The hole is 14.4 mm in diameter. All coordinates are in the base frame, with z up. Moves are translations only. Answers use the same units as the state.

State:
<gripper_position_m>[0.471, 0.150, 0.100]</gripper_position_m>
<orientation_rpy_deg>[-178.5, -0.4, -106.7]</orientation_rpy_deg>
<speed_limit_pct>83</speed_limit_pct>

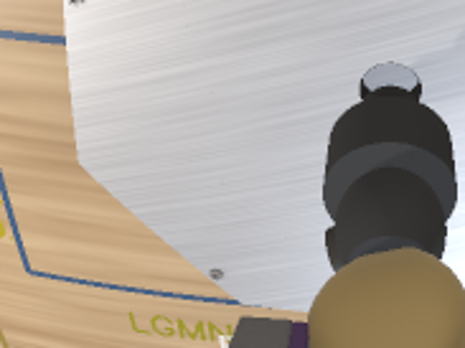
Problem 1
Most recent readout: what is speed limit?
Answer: 83%

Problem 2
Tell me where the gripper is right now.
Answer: [0.471, 0.150, 0.100]

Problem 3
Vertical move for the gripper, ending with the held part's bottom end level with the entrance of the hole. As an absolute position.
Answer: [0.471, 0.150, 0.091]
